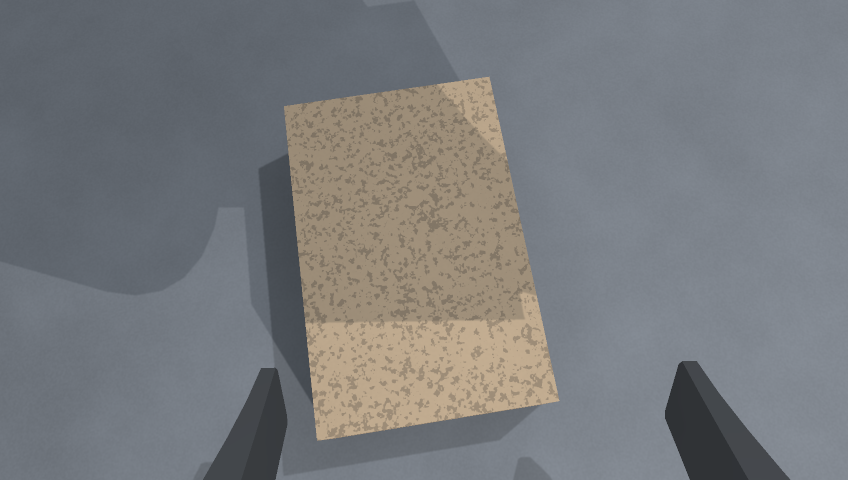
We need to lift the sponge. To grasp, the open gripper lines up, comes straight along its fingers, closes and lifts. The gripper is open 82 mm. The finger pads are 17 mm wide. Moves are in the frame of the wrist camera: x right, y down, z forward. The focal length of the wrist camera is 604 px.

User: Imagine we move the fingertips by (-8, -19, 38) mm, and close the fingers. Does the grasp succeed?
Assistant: Yes.

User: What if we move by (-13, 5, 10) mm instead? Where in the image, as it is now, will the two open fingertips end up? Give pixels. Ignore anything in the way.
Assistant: (237, 404) and (598, 399)

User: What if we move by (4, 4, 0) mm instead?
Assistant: (300, 410) and (689, 404)
